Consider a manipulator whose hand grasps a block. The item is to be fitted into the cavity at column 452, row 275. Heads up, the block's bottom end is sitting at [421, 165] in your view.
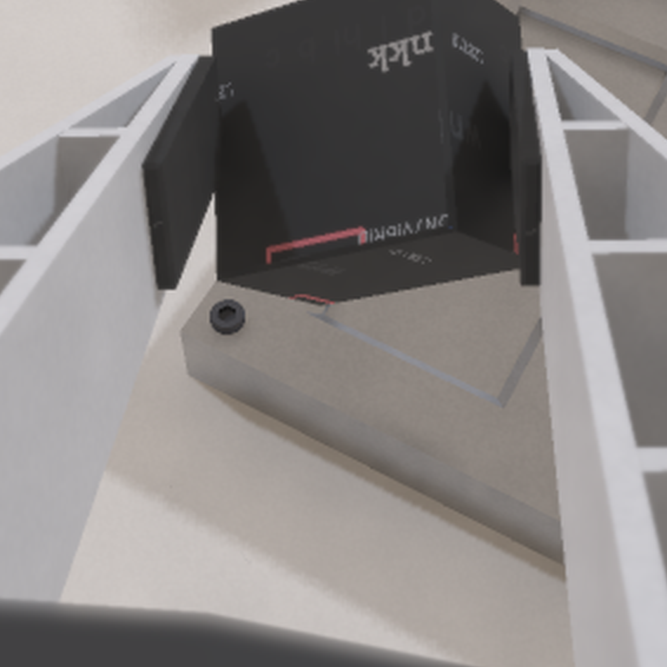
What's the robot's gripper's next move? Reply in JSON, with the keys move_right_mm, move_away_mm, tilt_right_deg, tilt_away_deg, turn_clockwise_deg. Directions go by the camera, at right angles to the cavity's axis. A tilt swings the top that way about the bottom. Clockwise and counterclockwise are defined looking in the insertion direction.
{"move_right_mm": 6.2, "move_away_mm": 18.5, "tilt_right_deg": 30, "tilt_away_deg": 26, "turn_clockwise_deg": 26}
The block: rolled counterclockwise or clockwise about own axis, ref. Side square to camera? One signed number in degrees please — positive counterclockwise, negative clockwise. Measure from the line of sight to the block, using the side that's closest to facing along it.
+33
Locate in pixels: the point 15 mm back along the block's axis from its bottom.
[356, 136]
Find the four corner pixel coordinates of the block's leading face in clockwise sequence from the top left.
[317, 81], [517, 25], [540, 260], [327, 300]
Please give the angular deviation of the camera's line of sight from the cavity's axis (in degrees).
32°
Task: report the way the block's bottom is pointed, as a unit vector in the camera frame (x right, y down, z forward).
[0.50, 0.23, 0.84]
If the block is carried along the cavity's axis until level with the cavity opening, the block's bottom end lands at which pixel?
[401, 369]
